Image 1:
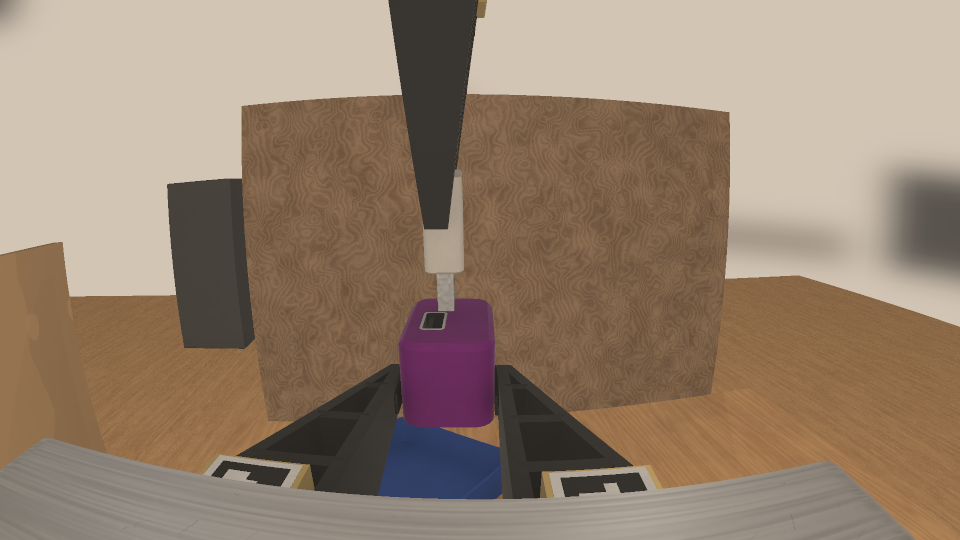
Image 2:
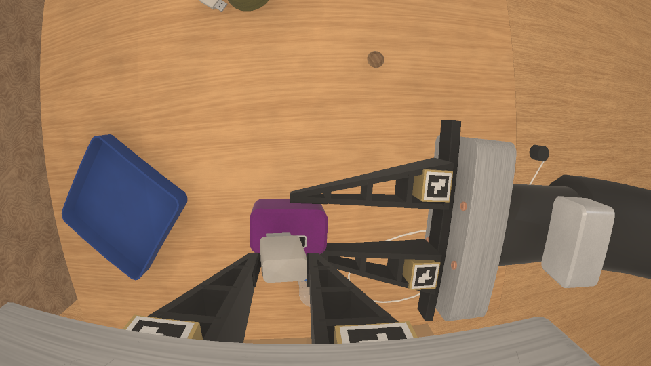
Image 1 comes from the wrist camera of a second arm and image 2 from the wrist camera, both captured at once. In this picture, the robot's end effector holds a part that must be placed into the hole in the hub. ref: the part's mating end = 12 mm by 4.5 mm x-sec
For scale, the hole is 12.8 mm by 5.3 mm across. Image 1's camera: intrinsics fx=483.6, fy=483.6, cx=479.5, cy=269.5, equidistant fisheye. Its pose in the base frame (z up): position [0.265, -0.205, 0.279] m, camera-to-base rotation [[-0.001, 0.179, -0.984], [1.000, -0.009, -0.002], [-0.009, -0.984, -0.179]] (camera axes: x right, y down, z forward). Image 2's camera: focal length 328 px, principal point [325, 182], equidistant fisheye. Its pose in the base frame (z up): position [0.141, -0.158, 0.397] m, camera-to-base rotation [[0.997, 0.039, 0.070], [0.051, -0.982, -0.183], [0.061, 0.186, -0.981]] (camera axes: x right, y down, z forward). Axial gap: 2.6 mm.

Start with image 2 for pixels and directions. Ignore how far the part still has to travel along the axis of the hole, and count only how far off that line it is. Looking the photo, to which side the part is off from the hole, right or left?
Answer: Left

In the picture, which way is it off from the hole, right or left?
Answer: left

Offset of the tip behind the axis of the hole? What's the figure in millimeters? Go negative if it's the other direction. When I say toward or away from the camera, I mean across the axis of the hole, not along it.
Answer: -3.5

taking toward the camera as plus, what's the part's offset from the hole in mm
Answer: +3.5 mm

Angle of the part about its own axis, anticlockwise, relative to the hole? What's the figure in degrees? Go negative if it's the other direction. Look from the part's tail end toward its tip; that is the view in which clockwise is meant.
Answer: 2

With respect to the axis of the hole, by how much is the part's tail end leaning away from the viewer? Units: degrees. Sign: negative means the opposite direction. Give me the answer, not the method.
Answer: 1

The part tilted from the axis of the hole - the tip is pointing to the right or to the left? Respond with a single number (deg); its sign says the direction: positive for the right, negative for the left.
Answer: -5

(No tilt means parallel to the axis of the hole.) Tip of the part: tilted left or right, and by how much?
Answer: Left by 5°

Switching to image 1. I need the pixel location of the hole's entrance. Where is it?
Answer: [434, 320]

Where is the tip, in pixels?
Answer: [446, 303]

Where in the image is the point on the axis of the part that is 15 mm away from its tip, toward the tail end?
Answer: [445, 253]

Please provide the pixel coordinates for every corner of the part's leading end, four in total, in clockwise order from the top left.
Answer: [439, 295], [454, 295], [454, 311], [438, 312]

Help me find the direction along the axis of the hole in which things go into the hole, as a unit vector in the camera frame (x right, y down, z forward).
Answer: [0.00, 0.97, 0.24]

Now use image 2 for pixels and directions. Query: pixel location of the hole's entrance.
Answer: [292, 241]

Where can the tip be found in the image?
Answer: [278, 237]

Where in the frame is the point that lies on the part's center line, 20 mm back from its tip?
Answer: [281, 253]

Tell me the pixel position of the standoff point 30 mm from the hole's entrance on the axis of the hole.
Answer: [295, 266]

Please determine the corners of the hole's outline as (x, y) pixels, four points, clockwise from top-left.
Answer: [280, 236], [305, 236], [305, 246], [279, 246]

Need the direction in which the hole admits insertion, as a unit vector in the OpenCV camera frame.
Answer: [-0.13, -0.18, 0.98]

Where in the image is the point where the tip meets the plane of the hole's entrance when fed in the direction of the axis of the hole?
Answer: [278, 235]

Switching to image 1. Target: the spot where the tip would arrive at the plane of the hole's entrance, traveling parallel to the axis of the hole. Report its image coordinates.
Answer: [447, 312]
